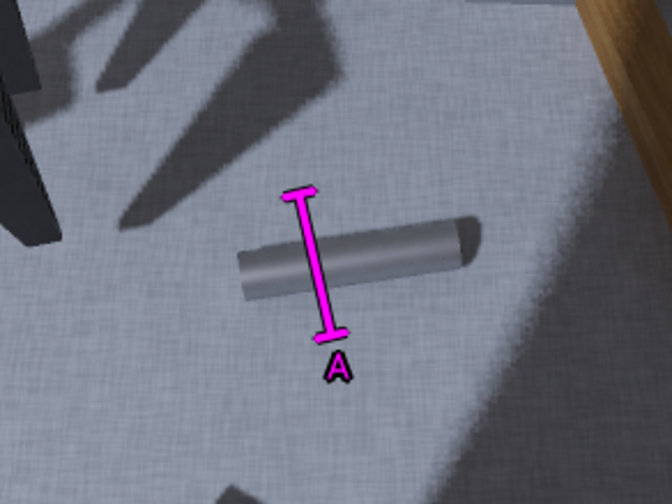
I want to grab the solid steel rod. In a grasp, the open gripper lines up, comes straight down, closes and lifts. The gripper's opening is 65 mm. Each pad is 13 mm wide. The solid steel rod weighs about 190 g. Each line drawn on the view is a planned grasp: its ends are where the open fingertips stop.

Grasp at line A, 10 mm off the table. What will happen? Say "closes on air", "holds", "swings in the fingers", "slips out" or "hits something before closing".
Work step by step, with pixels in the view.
Open fingertips: (299, 194) and (331, 335)
Way in: clear.
The fingers overlap it by 10 mm from their tips.
Width at the pads: 19 mm
Once gripped, the pads press on it head-on.
Weight: about 190 g
Center of mass: (349, 260), 14 mm horizontally from the middle of where it's gripped
The pads can hold that.
Answer: holds
